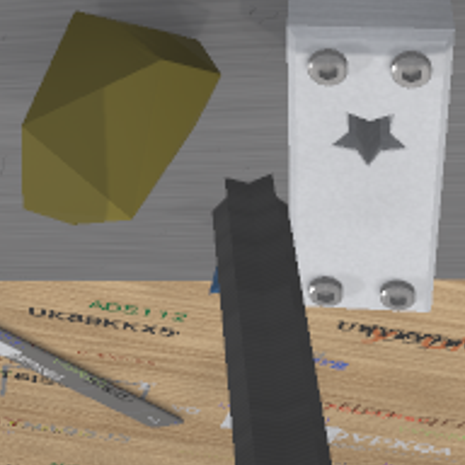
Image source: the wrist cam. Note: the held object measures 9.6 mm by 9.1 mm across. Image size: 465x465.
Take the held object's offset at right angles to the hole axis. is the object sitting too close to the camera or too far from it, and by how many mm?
too close to the camera, 4.8 mm
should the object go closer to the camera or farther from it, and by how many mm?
farther from the camera, 4.8 mm
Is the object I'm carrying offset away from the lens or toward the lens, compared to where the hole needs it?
It's offset toward the lens.
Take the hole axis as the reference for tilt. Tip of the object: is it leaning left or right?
Left.
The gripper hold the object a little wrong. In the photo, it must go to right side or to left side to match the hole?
Right side
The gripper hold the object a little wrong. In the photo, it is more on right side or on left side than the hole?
Left side
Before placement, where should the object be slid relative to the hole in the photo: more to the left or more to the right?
It should be slid more to the right.
